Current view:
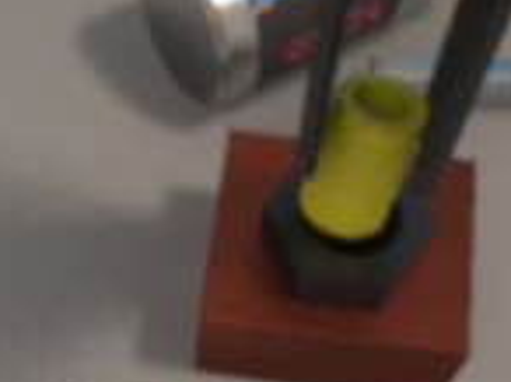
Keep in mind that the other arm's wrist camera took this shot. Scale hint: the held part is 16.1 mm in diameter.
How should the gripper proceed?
Swing the held part's tail end 3° left and 13° to the near side, pivoting on its leading end. Move the held part 1.9 mm right. Then slide it straight in.
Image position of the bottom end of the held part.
[342, 205]
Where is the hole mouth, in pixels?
[351, 213]
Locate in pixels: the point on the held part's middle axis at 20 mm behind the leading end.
[377, 119]
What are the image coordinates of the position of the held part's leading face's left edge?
[301, 191]
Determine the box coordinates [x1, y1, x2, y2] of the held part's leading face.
[300, 175, 384, 236]
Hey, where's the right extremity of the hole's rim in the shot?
[401, 227]
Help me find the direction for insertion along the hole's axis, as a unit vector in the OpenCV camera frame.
[0.00, 0.40, 0.92]
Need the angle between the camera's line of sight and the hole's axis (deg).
36°
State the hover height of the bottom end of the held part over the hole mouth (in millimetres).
2.0 mm
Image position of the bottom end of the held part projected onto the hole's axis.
[353, 207]
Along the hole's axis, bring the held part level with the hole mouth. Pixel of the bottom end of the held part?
[340, 211]
